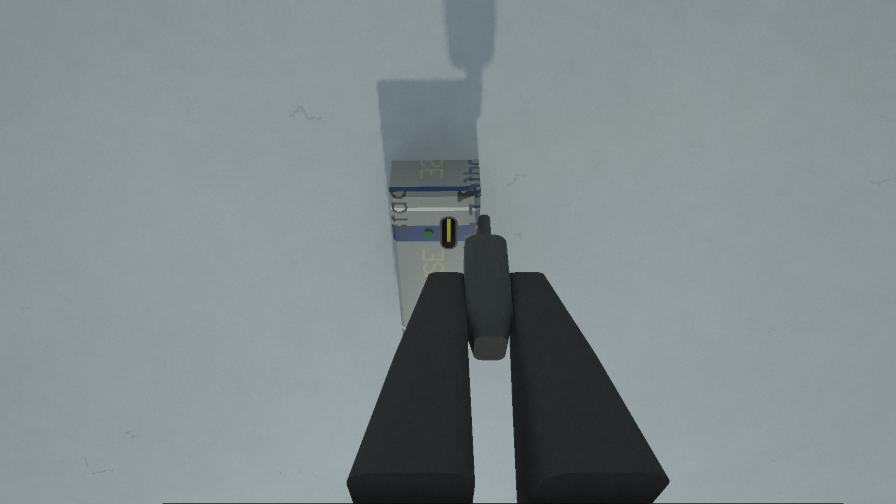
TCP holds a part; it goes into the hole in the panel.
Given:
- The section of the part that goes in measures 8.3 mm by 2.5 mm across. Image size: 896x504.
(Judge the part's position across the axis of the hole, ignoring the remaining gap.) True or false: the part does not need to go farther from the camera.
False

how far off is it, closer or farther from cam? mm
closer, 2.3 mm

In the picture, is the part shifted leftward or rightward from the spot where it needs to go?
It's shifted rightward.

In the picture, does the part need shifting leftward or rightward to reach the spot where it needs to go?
It needs shifting leftward.

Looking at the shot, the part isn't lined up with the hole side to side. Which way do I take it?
Left
